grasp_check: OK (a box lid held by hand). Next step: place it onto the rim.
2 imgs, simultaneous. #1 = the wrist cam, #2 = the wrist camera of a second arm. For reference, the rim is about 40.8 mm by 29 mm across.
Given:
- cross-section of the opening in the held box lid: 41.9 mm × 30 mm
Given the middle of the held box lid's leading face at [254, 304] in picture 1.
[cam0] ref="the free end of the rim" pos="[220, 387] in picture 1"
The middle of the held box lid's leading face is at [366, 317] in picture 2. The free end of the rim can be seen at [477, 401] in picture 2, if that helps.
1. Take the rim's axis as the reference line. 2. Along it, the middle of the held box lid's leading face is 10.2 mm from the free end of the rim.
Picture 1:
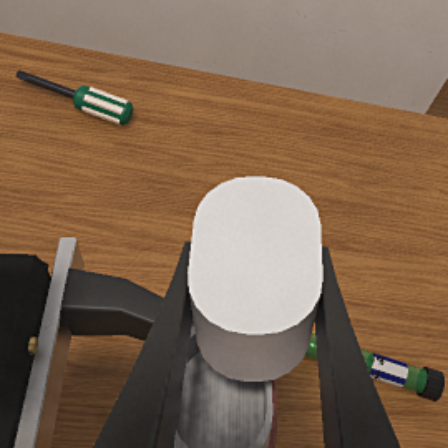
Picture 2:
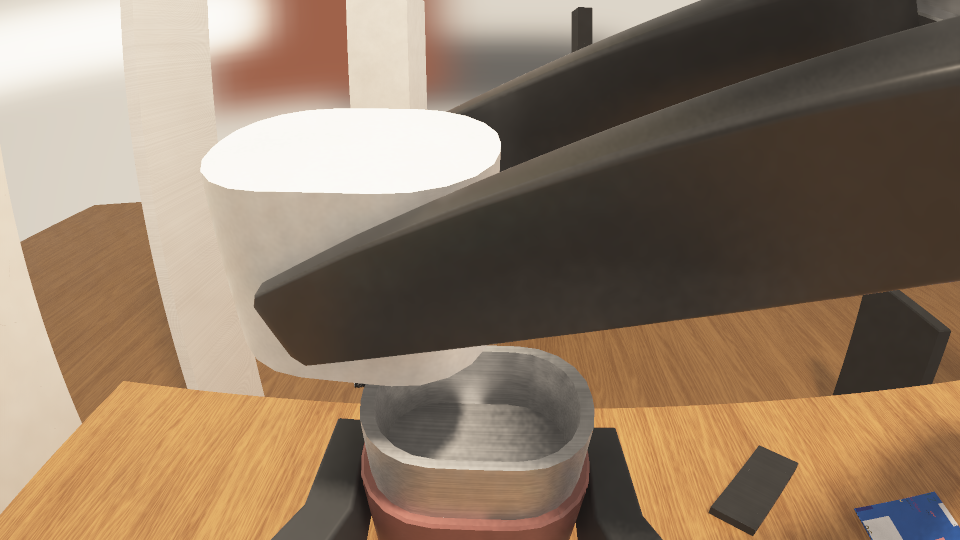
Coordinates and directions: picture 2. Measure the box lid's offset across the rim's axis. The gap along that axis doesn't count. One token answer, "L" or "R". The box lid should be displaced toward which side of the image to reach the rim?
R
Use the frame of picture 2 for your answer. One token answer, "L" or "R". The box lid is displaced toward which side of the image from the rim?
L
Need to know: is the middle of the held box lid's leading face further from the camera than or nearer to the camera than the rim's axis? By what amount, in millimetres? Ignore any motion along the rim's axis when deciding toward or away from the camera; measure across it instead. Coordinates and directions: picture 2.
Further, 12 mm
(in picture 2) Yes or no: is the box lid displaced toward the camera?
No
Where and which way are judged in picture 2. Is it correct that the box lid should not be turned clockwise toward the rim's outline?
Yes
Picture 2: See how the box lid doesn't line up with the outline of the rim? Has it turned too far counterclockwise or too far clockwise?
clockwise
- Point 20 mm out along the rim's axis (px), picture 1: [218, 361]
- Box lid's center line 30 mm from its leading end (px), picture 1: [256, 253]
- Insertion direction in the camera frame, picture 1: [-0.04, 0.62, 0.79]
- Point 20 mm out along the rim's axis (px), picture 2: [480, 312]
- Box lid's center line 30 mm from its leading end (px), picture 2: [349, 158]
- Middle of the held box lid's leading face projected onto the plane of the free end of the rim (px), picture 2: [372, 358]
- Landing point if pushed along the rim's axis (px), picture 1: [253, 319]
